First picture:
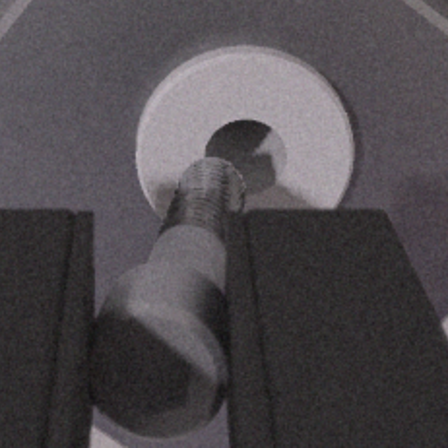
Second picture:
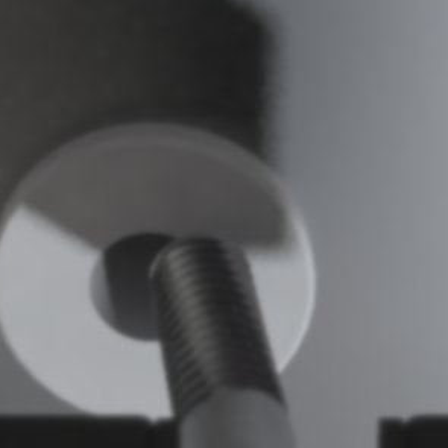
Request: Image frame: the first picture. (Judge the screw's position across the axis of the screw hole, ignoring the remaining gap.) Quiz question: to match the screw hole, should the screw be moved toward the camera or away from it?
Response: Toward it
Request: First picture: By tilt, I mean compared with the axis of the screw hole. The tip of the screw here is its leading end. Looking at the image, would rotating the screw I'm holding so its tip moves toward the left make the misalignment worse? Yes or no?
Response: No
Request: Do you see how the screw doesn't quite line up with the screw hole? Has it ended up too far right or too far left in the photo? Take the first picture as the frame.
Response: It's ended up too far left.
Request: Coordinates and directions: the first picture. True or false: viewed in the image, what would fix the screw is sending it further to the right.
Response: True
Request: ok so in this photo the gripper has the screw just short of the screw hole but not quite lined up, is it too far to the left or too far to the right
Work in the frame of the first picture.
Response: too far to the left
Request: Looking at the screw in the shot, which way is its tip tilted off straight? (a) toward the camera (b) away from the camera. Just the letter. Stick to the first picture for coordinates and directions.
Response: b
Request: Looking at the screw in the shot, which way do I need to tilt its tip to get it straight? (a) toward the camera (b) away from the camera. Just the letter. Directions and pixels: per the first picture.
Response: a
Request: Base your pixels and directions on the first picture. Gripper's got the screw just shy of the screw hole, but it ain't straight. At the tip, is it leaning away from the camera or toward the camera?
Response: Away
